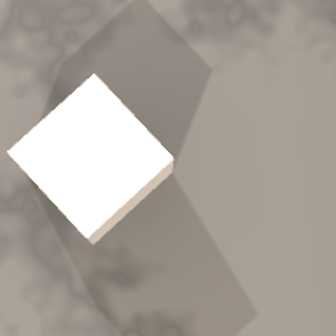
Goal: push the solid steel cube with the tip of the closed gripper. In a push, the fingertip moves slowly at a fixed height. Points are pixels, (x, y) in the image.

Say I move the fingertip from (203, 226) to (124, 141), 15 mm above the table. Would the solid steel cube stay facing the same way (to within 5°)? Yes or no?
No
